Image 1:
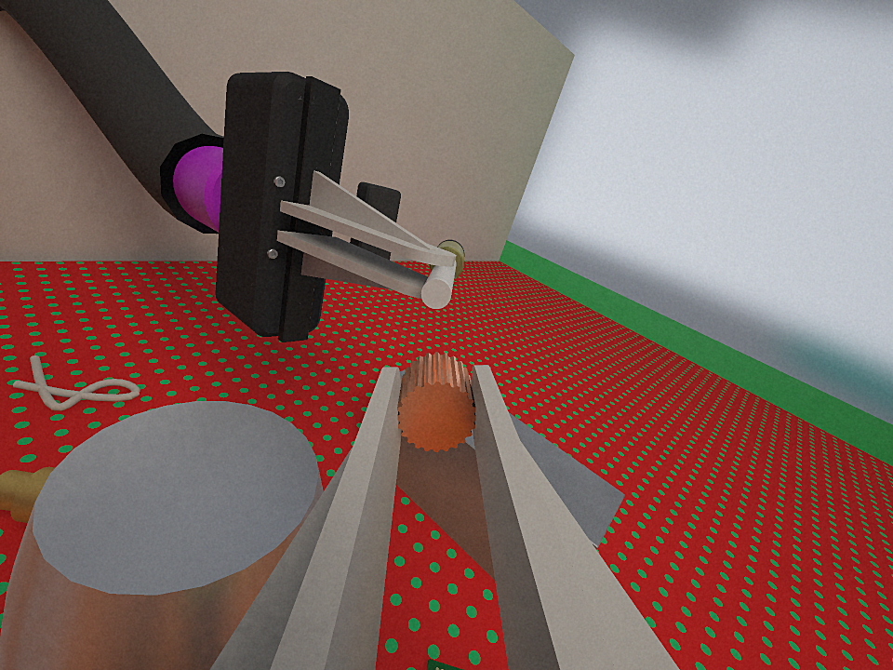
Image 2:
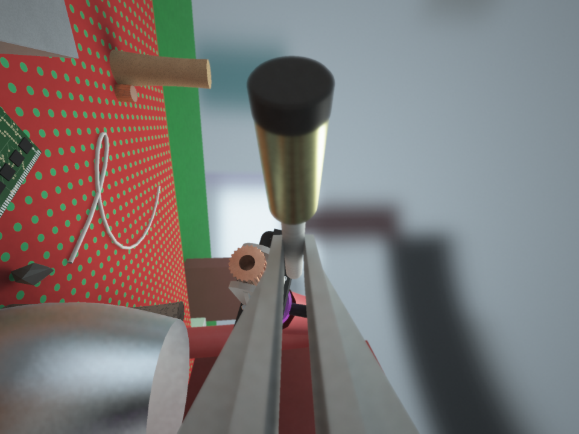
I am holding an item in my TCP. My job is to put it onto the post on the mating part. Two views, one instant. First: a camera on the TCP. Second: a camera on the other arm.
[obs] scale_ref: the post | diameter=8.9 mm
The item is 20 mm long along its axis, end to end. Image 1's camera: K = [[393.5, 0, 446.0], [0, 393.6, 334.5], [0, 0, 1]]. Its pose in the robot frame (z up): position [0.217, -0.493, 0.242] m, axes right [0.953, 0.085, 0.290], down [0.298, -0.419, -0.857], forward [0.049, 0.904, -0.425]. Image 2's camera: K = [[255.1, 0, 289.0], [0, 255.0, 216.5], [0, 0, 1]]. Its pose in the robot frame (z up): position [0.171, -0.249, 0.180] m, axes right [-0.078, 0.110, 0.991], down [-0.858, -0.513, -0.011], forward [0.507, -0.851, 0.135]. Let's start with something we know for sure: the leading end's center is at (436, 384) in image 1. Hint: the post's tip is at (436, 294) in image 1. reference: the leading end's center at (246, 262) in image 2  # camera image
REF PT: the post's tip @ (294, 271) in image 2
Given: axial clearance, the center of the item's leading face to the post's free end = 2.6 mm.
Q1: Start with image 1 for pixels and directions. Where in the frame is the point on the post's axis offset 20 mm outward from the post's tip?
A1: (430, 310)
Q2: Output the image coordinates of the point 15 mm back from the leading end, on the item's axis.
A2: (436, 409)
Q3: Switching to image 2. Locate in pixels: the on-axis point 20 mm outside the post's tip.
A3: (294, 281)
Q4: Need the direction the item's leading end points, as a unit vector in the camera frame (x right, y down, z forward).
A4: [0.00, -0.43, -0.90]
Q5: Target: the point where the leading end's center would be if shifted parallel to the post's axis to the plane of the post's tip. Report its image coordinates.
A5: (246, 260)
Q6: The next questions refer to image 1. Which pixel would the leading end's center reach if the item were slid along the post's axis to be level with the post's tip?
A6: (436, 380)
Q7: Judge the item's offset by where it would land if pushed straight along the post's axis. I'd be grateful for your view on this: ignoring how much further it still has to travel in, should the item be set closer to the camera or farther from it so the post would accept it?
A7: closer
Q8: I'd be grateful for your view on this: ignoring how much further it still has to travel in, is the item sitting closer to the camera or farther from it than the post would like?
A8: farther
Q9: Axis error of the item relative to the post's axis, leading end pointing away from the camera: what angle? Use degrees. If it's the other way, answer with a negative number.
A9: -1
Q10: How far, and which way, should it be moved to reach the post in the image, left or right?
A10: 5.9 mm left
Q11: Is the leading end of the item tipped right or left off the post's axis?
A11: Left
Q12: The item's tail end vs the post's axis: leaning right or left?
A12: Right
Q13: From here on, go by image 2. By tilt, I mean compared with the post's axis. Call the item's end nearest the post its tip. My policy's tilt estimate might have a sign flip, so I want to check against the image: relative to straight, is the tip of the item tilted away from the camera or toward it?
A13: The tip is tilted toward the camera.
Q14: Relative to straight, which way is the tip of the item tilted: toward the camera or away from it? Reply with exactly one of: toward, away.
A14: toward
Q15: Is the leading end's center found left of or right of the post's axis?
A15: Left
